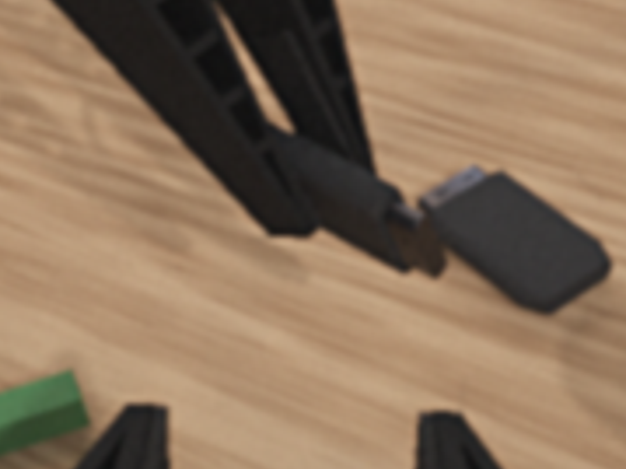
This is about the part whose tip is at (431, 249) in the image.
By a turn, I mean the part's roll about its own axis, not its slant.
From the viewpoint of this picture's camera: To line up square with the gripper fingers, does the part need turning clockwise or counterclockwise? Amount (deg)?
clockwise, 18.8 degrees
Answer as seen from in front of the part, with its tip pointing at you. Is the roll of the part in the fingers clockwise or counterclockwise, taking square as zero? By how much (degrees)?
counterclockwise, 18.8 degrees
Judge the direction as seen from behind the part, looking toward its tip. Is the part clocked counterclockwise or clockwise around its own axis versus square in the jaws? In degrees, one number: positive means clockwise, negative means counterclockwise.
18.8
